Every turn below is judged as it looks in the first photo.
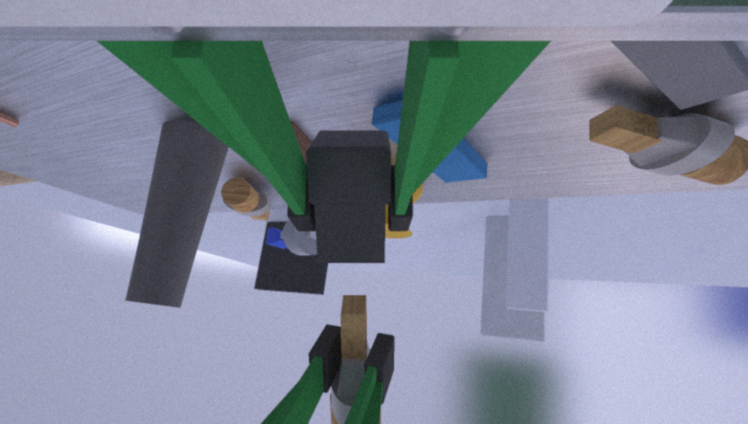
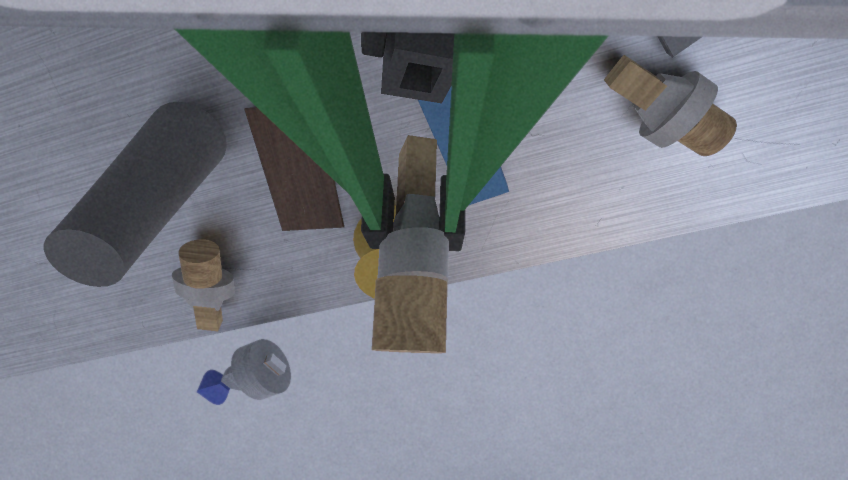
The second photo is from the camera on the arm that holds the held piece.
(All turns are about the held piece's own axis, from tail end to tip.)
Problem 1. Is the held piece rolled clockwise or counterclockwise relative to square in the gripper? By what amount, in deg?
Counterclockwise, 15 degrees
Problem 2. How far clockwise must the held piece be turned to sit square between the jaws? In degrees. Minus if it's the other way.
15
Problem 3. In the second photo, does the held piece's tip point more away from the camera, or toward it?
Away
